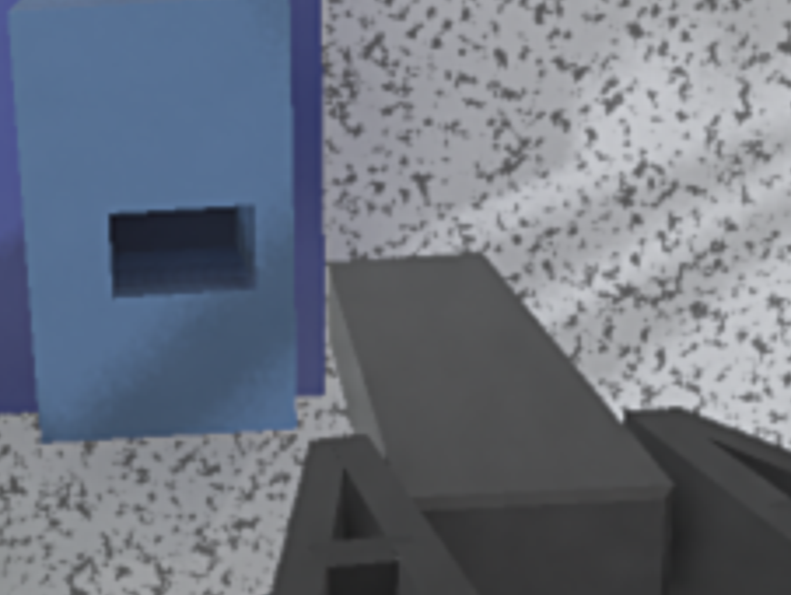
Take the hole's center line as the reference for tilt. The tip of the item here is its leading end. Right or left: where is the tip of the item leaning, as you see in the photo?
right
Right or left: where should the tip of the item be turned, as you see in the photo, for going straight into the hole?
left
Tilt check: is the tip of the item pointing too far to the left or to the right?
right
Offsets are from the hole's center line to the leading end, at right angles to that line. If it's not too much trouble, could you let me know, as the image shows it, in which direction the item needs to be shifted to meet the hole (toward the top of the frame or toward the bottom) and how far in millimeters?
Toward the bottom of the frame, 2.8 mm
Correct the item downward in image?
Yes
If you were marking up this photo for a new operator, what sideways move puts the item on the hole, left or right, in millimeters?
Left, 22.8 mm
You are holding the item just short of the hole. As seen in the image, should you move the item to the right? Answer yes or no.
No
